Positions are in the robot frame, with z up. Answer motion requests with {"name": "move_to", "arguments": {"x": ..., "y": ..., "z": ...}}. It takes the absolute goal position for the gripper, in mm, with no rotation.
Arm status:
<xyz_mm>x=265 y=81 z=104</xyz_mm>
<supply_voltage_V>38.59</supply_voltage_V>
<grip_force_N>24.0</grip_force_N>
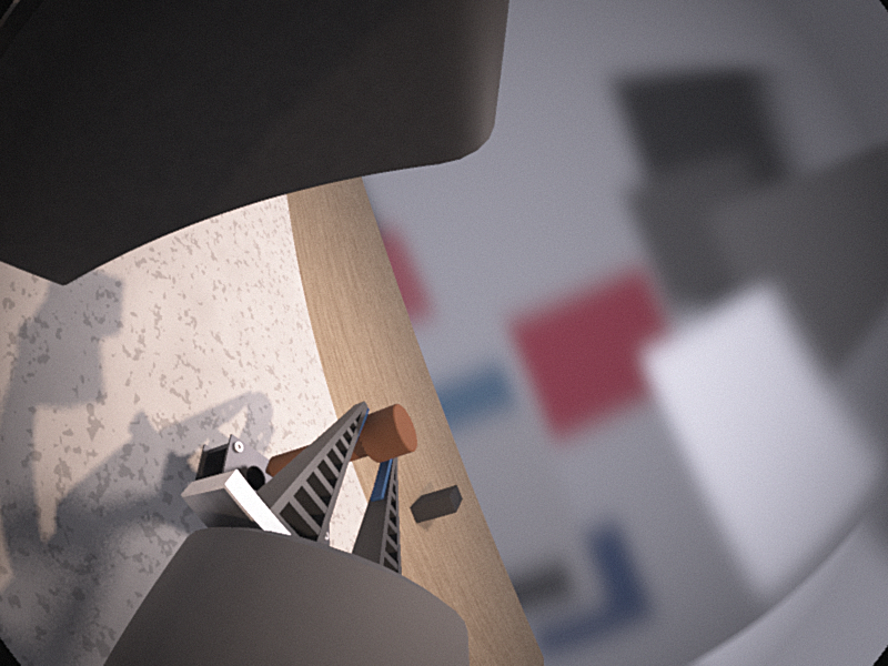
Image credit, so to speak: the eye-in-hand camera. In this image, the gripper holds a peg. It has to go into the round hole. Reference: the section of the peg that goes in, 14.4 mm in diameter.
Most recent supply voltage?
38.59 V
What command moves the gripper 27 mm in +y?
{"name": "move_to", "arguments": {"x": 265, "y": 108, "z": 104}}
